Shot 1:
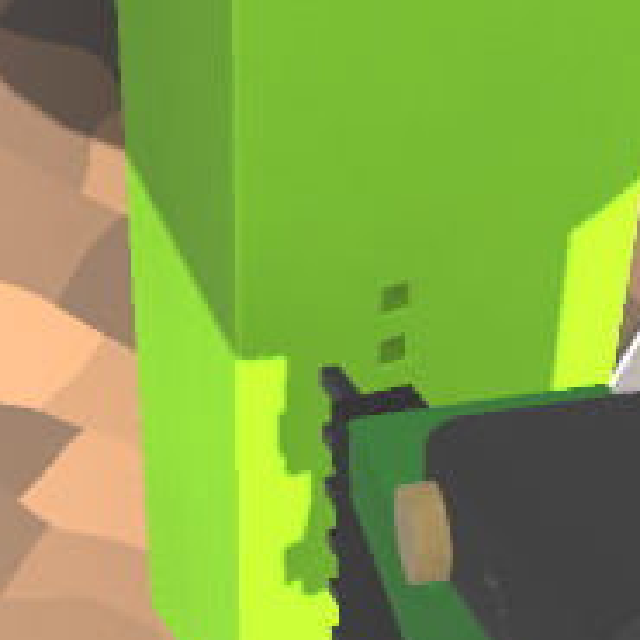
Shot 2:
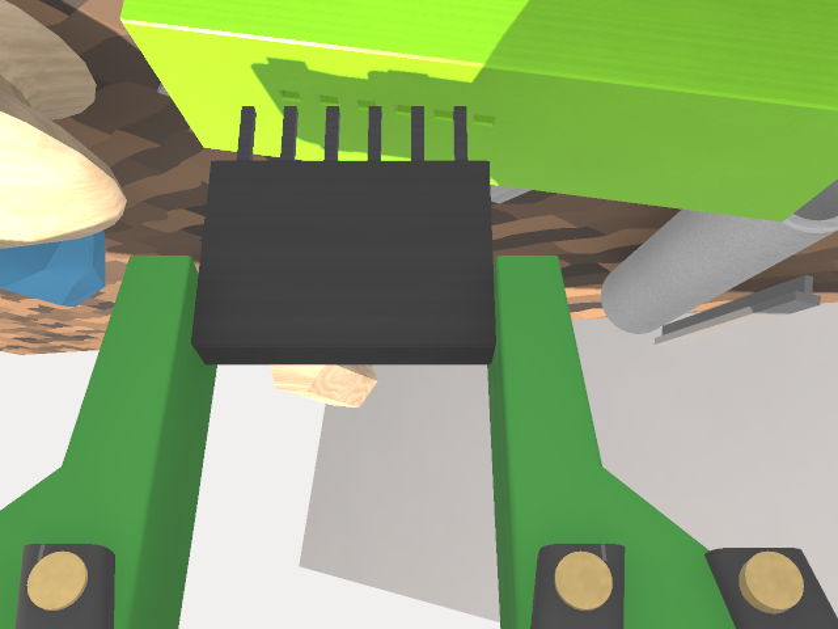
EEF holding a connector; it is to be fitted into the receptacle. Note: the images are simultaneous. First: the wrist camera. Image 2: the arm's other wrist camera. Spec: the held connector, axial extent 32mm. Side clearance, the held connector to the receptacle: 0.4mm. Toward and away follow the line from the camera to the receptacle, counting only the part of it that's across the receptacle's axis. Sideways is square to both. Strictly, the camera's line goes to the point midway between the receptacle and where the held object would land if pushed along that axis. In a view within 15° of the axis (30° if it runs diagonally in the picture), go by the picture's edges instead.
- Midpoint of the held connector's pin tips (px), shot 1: x=334, y=509
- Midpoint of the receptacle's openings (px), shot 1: x=389, y=426
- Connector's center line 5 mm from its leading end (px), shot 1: x=355, y=540
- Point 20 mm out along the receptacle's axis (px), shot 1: x=532, y=563
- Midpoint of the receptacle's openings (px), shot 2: x=386, y=108
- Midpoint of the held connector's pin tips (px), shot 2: x=354, y=109
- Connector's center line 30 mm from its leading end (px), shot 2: x=346, y=342
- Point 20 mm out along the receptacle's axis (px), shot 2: x=362, y=254
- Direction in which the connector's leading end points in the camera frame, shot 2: [0.00, -0.92, 0.39]
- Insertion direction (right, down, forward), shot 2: [0.14, -0.97, 0.20]
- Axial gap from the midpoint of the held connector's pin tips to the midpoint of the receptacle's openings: 4.3 mm
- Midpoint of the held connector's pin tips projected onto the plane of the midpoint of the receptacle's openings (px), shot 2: x=360, y=77
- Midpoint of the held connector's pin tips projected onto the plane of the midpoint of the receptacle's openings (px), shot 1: x=307, y=480

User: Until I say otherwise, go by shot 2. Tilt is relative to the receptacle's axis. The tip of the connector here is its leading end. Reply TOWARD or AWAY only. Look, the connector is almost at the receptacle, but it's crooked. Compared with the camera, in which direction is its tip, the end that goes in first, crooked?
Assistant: AWAY

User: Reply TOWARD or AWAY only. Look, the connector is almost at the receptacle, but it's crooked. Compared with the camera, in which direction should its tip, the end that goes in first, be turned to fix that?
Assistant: TOWARD

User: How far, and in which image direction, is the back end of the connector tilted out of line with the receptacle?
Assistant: 6° to the right

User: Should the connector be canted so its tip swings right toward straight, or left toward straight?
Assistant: Right

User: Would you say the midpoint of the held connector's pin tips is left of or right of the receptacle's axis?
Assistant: Left

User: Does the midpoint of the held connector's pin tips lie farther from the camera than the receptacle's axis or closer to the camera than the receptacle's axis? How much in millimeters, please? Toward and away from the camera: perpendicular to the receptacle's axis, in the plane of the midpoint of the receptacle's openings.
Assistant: Closer, 7.3 mm

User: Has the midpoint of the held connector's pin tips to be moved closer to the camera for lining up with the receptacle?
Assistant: No

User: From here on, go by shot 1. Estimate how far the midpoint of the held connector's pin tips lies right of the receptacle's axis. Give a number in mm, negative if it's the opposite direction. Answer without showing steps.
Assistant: -8.0
